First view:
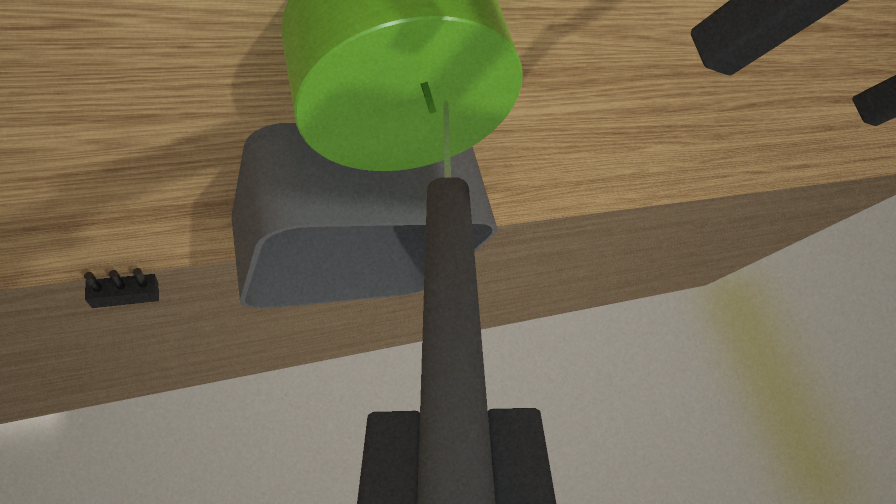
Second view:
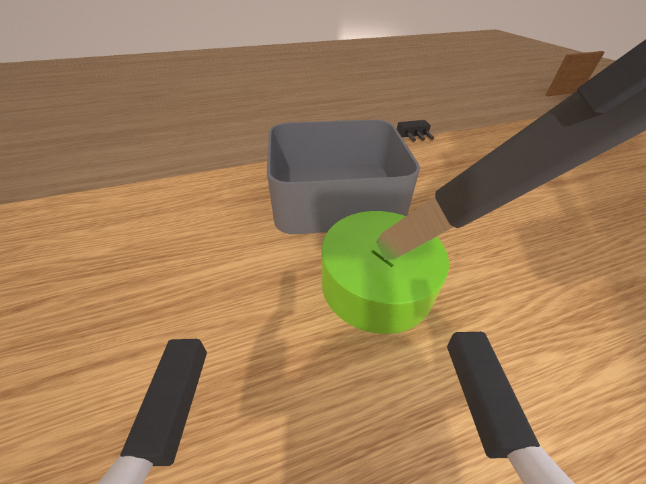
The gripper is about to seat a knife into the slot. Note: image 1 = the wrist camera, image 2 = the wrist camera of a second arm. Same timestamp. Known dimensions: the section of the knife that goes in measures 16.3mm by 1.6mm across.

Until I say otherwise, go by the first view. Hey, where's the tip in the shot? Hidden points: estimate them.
(446, 117)
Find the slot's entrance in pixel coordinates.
(428, 98)
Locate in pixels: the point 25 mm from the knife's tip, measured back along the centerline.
(447, 155)
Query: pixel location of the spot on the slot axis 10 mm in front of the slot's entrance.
(435, 122)
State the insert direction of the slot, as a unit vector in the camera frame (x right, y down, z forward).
[-0.24, -0.91, 0.34]
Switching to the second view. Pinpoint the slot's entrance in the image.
(381, 258)
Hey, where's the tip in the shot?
(380, 250)
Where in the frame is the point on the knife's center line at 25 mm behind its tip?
(409, 233)
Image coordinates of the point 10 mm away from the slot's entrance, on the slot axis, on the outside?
(384, 246)
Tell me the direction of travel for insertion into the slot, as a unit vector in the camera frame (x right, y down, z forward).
[-0.01, 0.71, 0.71]
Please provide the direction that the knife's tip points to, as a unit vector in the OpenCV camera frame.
[-0.43, 0.39, 0.82]
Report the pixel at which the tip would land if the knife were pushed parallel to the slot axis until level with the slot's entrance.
(378, 261)
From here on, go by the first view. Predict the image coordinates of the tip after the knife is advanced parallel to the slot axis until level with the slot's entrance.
(439, 94)
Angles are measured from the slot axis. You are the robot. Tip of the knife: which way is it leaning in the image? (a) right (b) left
a
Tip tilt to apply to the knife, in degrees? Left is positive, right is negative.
+7°
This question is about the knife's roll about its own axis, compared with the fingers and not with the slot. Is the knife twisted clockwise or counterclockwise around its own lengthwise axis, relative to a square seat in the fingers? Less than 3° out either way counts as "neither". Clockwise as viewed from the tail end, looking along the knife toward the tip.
neither
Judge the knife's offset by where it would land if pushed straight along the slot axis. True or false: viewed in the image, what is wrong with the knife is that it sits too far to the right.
True
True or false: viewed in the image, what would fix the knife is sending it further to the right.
False
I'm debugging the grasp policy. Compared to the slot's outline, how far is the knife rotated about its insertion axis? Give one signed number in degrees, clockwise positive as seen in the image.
11°
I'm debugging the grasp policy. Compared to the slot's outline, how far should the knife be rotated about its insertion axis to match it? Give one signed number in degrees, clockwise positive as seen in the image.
-11°
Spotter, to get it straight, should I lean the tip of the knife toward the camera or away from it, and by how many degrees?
Toward the camera, 31°
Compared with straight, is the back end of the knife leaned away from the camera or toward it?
Toward the camera
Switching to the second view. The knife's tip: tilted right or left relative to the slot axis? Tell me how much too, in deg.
30° left
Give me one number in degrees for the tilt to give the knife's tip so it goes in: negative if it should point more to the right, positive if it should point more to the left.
-30°
